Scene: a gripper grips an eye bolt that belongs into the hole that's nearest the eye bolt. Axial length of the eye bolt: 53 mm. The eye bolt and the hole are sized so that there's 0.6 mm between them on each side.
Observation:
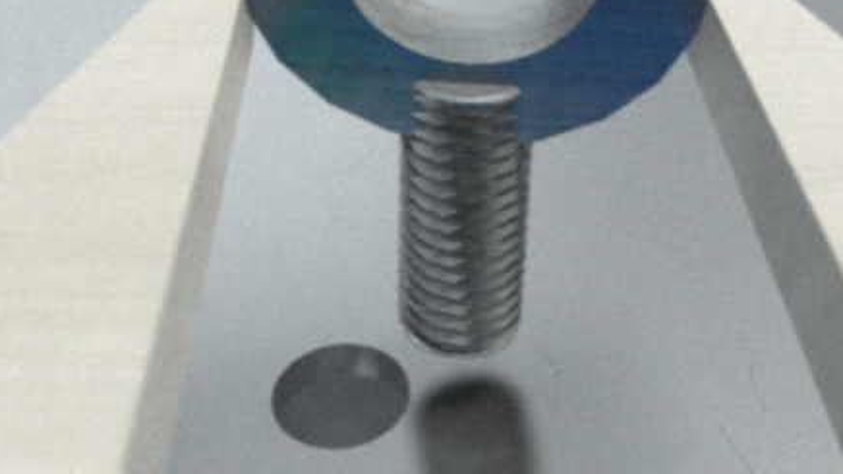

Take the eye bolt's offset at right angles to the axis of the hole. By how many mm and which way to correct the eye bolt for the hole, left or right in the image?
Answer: 10.0 mm left

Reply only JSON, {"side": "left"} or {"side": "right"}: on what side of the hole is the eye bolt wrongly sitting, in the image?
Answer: {"side": "right"}

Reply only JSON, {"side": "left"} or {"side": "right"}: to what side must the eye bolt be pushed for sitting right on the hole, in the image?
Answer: {"side": "left"}

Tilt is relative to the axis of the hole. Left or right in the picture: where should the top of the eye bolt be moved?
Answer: Left

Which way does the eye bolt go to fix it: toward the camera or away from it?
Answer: Toward the camera, 1.4 mm.

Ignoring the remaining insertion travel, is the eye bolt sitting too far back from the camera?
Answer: Yes.

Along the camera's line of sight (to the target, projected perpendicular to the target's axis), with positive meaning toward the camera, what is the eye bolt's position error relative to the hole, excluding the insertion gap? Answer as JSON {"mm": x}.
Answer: {"mm": -1.4}
